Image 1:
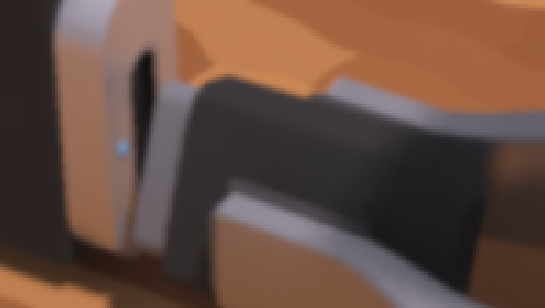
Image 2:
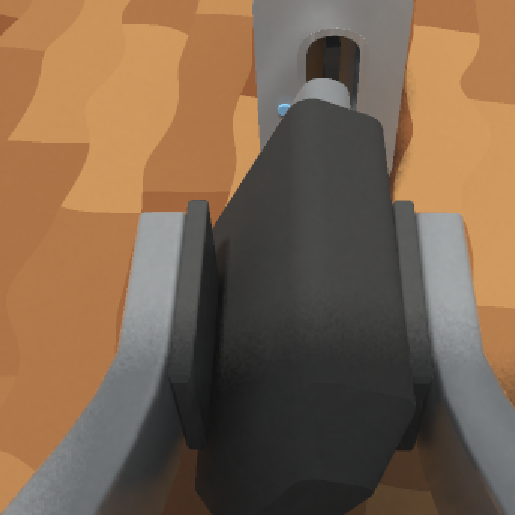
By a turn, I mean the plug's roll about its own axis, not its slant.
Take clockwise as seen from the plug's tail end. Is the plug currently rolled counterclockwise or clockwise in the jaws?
Clockwise
